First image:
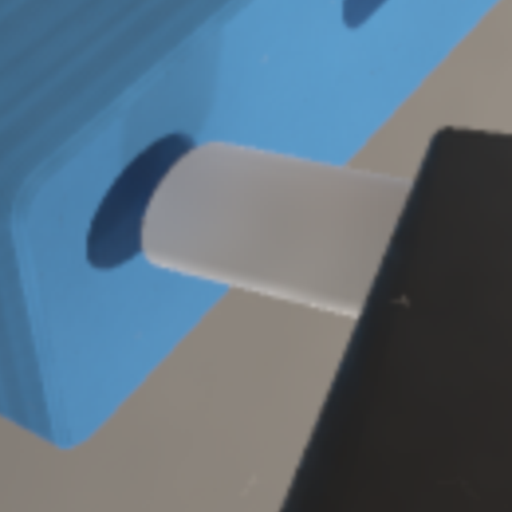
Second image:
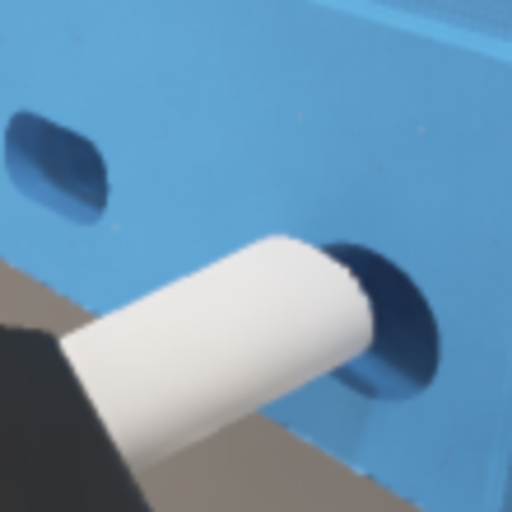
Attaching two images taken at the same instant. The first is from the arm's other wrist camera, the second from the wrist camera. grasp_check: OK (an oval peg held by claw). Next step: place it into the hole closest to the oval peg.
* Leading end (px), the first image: (184, 201)
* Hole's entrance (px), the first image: (143, 200)
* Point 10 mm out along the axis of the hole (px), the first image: (253, 251)
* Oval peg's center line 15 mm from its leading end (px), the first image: (342, 238)
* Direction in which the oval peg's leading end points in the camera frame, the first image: [-0.85, -0.13, 0.51]
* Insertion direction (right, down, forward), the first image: [-0.87, -0.34, 0.35]
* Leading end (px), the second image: (317, 292)
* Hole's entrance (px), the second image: (363, 321)
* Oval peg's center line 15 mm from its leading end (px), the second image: (123, 391)
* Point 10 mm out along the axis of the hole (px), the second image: (235, 346)
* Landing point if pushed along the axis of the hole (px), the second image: (338, 288)
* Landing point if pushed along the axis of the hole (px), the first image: (165, 193)

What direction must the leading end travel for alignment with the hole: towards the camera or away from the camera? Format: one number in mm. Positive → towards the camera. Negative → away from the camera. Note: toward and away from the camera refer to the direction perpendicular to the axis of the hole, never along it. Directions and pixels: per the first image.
+2.5

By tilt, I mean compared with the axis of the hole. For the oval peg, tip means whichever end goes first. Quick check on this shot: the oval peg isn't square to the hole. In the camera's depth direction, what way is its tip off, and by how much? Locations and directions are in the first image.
Away from the camera, 13°

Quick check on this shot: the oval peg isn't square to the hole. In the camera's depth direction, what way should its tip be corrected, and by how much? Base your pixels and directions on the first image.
Toward the camera, 13°

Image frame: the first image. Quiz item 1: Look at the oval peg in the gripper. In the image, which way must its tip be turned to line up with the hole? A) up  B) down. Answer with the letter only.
A

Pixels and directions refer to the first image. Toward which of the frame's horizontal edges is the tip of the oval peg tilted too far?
Toward the bottom edge

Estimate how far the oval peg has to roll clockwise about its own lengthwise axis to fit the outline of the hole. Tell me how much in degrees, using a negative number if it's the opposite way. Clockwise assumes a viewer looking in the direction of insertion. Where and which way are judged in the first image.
+5

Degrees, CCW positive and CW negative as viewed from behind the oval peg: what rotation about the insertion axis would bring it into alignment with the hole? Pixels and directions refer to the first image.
-5°

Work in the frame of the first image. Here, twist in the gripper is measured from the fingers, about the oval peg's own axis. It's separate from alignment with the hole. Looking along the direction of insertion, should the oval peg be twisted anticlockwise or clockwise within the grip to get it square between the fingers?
clockwise

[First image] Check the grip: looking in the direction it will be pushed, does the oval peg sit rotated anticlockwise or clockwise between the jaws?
It sits rotated anticlockwise between the jaws.

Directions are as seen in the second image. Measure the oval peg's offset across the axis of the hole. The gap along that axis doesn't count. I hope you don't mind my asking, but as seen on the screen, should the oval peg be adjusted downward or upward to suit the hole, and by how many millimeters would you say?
Downward, 2.2 mm

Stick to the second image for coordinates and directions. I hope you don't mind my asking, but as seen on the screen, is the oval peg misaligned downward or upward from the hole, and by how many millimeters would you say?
Upward, 2.2 mm
